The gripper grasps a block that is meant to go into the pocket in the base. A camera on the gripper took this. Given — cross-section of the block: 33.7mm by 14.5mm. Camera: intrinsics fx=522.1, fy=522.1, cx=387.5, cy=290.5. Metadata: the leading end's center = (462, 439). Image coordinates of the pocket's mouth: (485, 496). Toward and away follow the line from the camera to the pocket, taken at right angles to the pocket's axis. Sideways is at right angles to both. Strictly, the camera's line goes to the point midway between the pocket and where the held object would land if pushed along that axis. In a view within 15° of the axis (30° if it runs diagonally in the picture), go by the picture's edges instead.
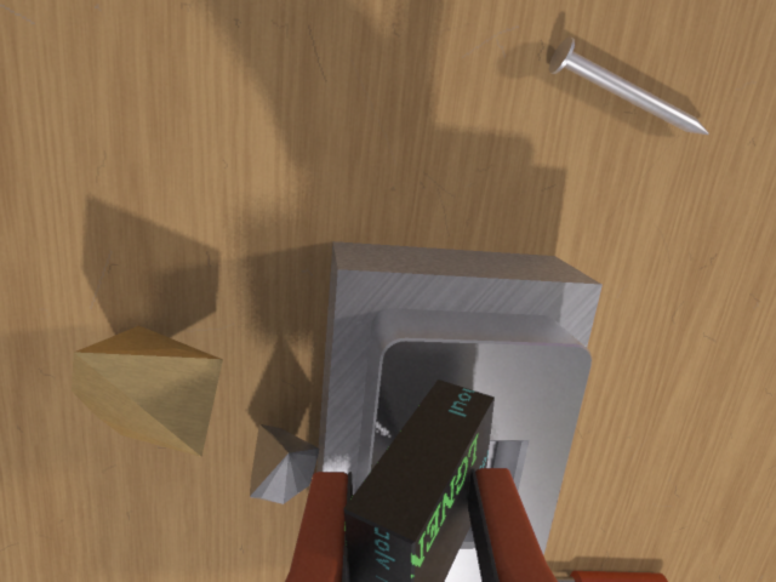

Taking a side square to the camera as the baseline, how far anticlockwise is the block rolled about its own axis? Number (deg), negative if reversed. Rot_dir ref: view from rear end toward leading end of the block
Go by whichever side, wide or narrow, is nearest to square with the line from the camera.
+18
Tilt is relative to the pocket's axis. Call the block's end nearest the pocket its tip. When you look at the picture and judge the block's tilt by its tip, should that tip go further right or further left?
The tip should go further left.
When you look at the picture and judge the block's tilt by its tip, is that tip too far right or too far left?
The tip is too far right.
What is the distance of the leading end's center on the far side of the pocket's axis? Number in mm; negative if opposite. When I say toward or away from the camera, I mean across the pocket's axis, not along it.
-29.5
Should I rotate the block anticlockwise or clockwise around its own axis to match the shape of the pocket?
Clockwise
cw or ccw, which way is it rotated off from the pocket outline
ccw
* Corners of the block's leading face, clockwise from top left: (440, 380), (493, 396), (482, 494), (435, 475)
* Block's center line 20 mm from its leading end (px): (430, 495)
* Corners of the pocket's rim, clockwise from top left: (467, 444), (523, 444), (502, 544), (449, 546)
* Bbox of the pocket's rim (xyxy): [449, 444, 523, 546]
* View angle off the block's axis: 46 degrees
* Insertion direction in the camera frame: [-0.14, -0.33, 0.93]
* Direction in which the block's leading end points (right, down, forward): [0.47, -0.41, 0.78]
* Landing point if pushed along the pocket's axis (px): (452, 418)
